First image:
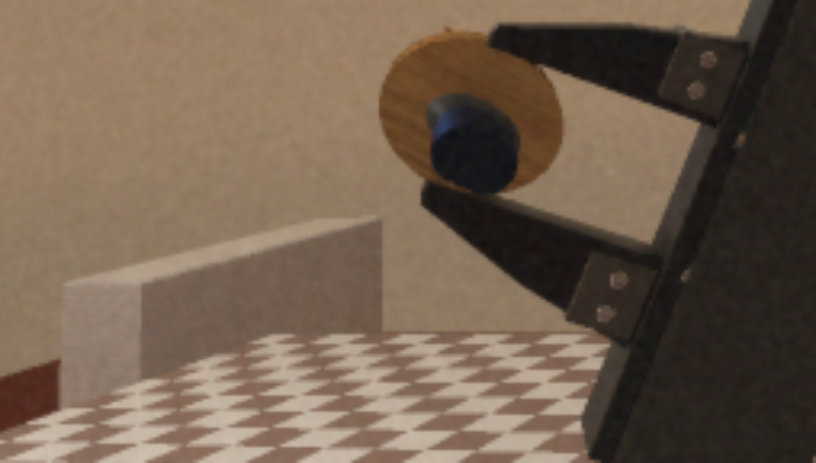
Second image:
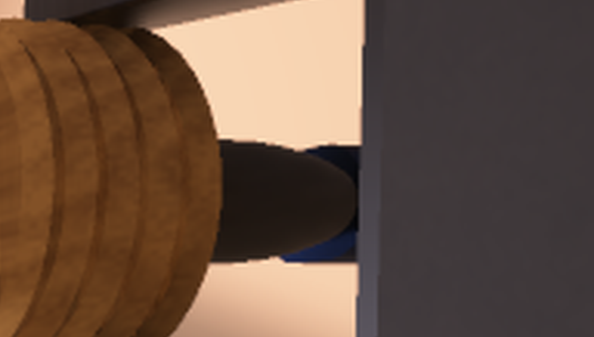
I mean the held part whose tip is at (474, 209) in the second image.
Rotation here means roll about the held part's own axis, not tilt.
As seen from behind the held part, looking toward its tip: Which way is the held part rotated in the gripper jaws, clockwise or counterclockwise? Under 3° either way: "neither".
Counterclockwise

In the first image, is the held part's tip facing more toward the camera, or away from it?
Toward

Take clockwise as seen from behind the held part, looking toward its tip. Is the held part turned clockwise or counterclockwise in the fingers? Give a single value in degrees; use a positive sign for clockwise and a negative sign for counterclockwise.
-7.8

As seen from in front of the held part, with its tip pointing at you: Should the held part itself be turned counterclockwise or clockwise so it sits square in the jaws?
Counterclockwise
